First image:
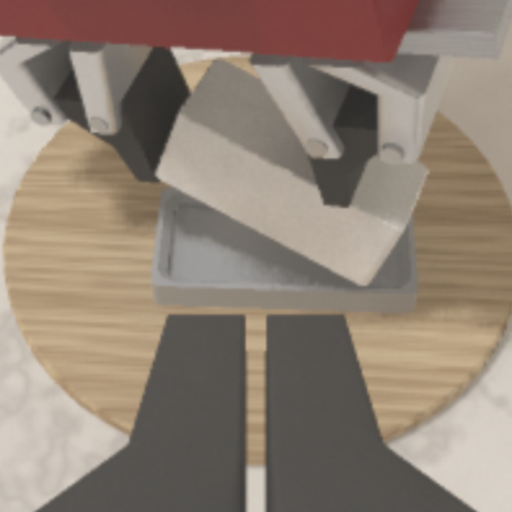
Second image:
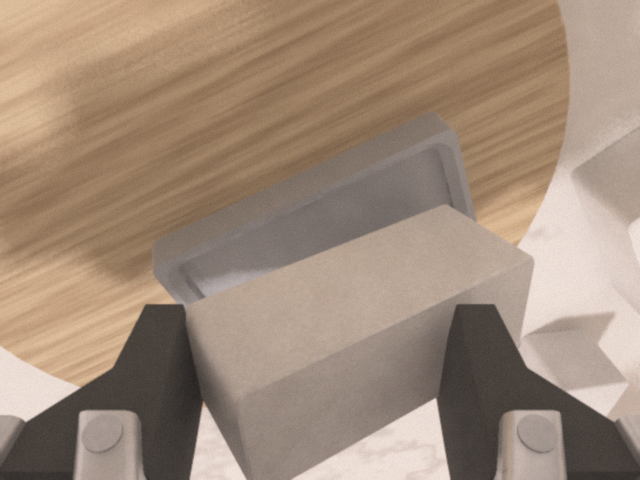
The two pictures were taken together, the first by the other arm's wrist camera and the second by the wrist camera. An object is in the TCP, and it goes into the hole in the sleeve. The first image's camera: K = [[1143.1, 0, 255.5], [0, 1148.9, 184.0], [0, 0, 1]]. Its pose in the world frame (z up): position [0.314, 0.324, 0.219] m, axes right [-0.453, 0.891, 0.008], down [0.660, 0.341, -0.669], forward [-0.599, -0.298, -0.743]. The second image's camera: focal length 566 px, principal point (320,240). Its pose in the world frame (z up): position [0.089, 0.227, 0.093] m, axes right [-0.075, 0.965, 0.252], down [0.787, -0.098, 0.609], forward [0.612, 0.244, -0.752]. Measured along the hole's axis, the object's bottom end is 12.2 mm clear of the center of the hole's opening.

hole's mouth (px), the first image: (285,238)
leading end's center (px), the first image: (276,201)
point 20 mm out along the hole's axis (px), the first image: (287,181)
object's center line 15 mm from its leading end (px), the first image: (298,158)
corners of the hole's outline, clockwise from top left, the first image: (174,198), (398,205), (403,282), (165,274)
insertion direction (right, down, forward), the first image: [-0.01, 0.67, 0.74]
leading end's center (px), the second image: (331,298)
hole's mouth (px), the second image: (327,253)
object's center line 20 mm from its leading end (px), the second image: (400,367)
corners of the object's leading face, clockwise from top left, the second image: (178,306), (449,200), (442,292), (203,405)
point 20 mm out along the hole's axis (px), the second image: (358,326)
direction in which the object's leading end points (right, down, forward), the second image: [-0.51, -0.46, 0.73]
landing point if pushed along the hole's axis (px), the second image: (315,255)
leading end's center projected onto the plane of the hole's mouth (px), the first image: (275,235)
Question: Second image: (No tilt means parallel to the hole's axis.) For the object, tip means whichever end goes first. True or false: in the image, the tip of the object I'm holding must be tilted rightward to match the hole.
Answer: True
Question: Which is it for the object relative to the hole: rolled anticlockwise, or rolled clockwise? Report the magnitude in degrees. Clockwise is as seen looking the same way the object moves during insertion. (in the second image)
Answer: clockwise, 19°
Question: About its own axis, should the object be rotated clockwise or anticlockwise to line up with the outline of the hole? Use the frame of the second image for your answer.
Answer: anticlockwise
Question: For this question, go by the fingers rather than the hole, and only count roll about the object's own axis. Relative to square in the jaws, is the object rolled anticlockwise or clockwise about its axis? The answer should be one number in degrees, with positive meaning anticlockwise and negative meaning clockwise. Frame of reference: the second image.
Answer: 4
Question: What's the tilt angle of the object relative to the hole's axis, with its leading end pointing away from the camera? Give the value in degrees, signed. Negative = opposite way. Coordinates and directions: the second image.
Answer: 1
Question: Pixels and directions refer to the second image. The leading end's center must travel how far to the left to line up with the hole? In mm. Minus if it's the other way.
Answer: -2
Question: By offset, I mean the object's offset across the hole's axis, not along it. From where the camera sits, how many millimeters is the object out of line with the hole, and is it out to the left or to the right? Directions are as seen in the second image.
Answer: 2 mm, to the left
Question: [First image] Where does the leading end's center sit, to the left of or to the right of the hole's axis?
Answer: left
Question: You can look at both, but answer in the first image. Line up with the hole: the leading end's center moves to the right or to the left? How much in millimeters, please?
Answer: right, 2 mm
